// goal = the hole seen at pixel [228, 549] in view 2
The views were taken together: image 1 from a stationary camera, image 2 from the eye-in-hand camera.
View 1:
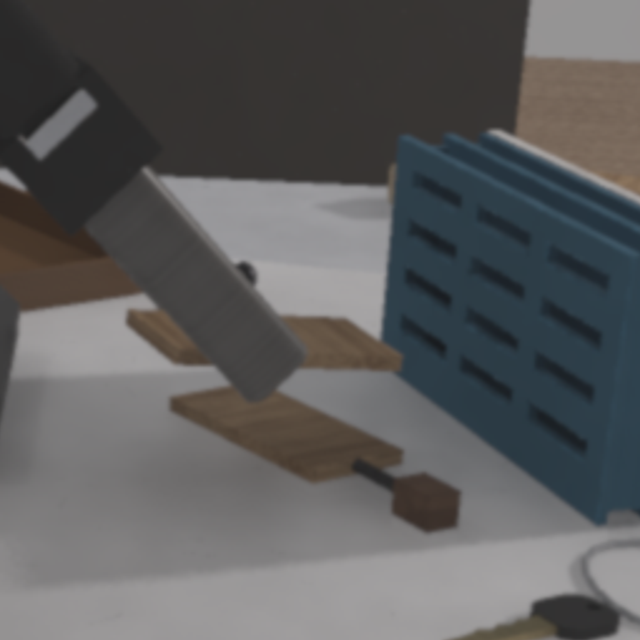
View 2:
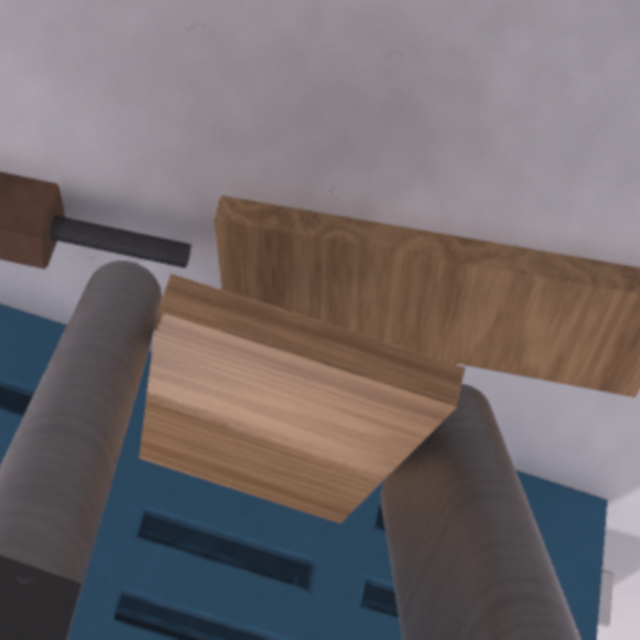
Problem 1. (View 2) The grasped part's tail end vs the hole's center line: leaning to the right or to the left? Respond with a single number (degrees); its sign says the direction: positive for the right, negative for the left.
-8
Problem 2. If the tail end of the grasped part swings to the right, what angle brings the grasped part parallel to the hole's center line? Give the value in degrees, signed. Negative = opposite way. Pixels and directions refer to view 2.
+8
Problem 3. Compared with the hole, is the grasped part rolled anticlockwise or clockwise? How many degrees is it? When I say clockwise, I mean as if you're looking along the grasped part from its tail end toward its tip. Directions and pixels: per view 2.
2 deg clockwise
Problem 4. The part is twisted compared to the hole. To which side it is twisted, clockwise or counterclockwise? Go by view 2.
Clockwise
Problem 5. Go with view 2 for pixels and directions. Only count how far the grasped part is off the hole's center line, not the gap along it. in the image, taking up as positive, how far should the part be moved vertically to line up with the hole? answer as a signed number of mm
-1 mm
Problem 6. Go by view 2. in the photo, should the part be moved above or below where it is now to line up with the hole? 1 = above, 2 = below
2
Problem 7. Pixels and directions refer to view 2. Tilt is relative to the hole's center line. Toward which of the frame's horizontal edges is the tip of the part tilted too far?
Toward the top edge
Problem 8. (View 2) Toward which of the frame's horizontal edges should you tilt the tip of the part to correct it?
Toward the bottom edge
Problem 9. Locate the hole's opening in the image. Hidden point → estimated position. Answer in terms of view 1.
(490, 331)
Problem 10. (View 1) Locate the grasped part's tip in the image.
(372, 343)
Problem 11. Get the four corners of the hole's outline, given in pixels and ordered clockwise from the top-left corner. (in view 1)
(465, 306), (517, 339), (515, 357), (463, 323)
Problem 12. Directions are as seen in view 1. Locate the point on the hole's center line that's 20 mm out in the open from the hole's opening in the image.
(431, 334)
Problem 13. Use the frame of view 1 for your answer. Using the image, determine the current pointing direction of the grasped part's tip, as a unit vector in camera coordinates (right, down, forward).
[0.90, -0.02, 0.43]
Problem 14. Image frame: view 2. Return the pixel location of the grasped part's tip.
(243, 477)
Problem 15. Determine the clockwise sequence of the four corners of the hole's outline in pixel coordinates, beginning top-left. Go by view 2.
(145, 508), (316, 561), (311, 589), (137, 535)
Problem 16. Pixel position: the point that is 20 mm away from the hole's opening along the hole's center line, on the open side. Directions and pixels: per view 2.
(252, 522)
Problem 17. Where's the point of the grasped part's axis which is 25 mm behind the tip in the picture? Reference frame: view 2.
(260, 442)
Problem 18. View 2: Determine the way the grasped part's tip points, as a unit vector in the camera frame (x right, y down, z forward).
[-0.10, 0.41, 0.91]
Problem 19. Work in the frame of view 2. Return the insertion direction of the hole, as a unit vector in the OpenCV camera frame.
[-0.23, 0.48, 0.85]
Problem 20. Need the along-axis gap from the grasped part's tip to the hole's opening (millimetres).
43
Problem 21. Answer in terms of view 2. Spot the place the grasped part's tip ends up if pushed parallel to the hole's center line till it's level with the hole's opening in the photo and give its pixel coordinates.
(191, 540)
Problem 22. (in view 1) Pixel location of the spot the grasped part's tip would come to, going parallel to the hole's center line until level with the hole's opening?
(501, 336)
